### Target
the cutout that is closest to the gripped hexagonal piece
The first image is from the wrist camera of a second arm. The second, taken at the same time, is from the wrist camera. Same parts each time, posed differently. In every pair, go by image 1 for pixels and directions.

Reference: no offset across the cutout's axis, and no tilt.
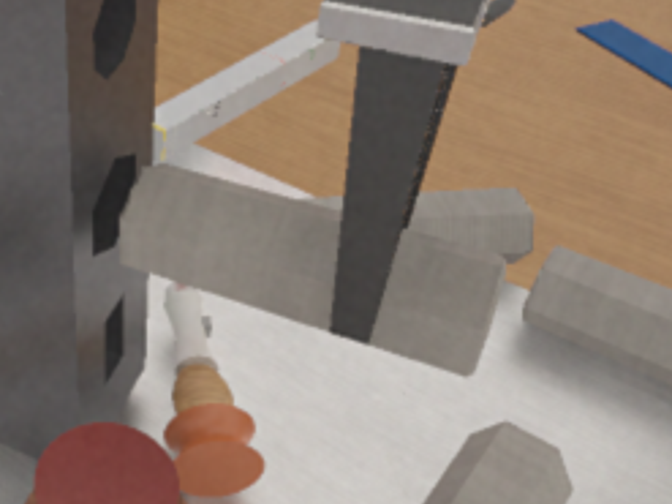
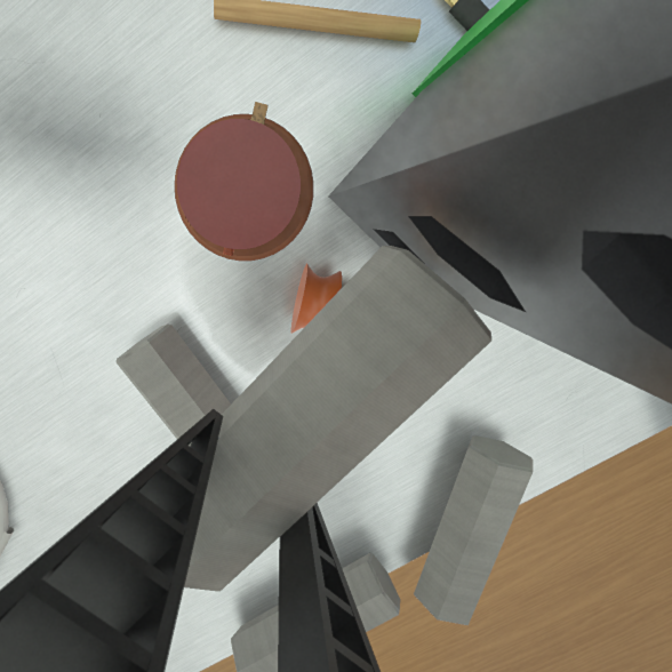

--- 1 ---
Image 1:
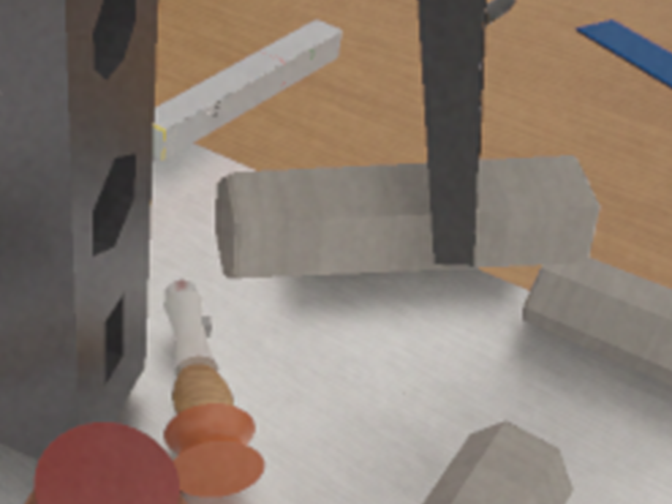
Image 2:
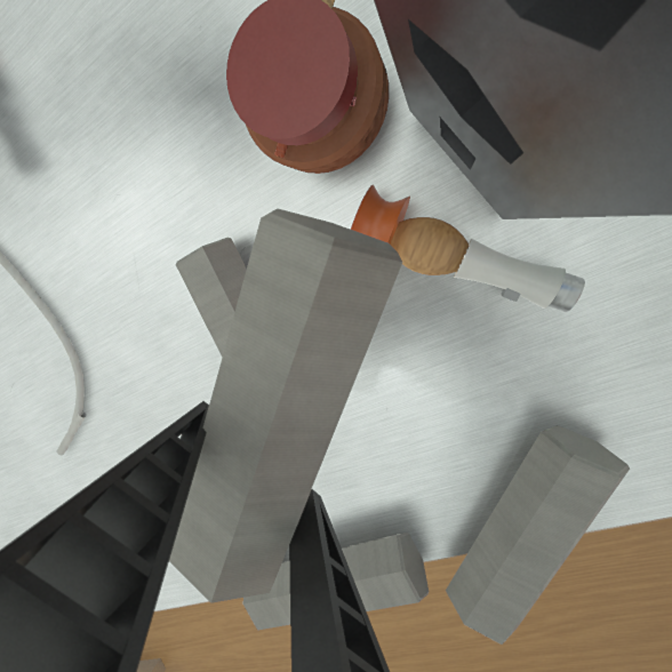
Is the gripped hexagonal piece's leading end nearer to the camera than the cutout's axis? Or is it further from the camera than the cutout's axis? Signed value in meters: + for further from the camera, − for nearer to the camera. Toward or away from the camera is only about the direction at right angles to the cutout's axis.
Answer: +0.0001
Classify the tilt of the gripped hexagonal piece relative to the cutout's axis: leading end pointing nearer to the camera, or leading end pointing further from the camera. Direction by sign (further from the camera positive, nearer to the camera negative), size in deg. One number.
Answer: -23.5
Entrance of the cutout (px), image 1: x=114, y=204
